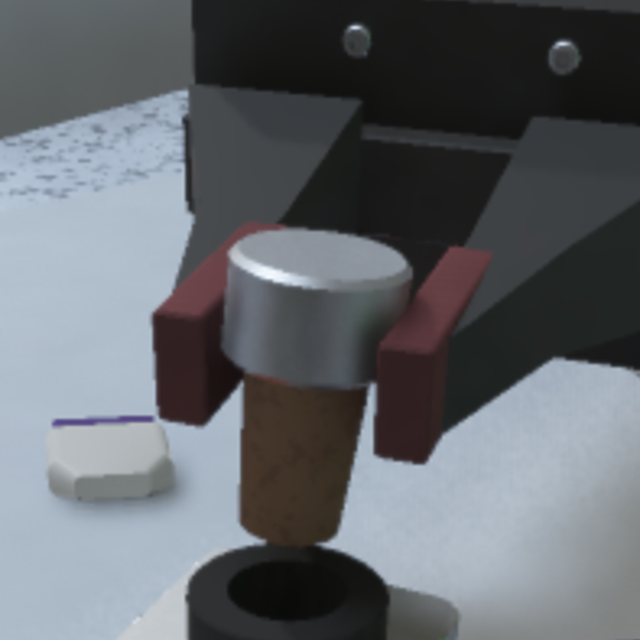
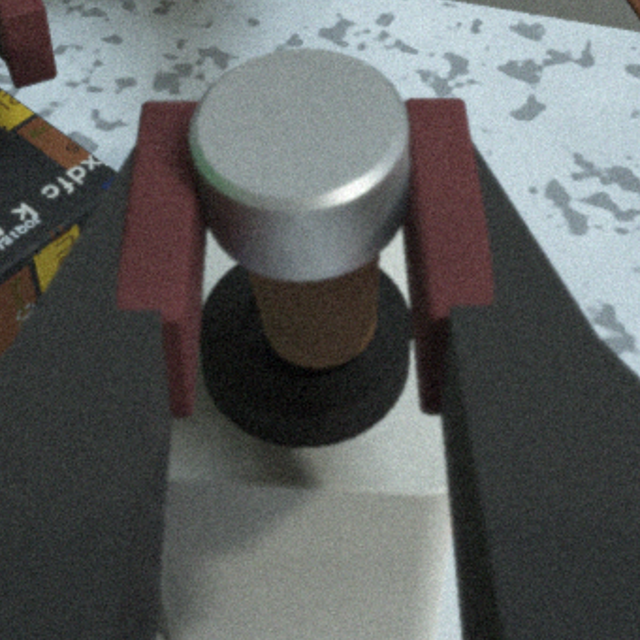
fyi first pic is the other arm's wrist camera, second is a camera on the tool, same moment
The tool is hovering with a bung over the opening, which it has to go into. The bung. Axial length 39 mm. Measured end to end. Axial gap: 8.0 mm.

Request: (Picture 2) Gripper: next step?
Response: Swing the bung's top 4 degrees to the right and 3 degrees away from the viewer, pivoting on its bottom. Shift the bung 2.0 mm to the left and 5.1 mm away from the viewer. Then push it straight in.
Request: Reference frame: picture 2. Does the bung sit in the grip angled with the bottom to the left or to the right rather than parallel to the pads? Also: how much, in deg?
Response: 4 degrees right
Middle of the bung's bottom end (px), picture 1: (288, 523)
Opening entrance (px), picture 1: (287, 589)
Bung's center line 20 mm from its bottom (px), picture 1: (305, 392)
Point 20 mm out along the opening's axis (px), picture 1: (292, 463)
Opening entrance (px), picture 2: (305, 323)
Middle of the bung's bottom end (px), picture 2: (320, 318)
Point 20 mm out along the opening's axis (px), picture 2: (304, 228)
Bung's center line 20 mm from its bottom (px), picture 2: (309, 224)
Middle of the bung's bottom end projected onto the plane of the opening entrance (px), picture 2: (319, 354)
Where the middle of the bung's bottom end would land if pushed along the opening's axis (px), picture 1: (287, 571)
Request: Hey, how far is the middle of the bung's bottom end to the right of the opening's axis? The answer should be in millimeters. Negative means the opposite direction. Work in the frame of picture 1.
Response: -0.2
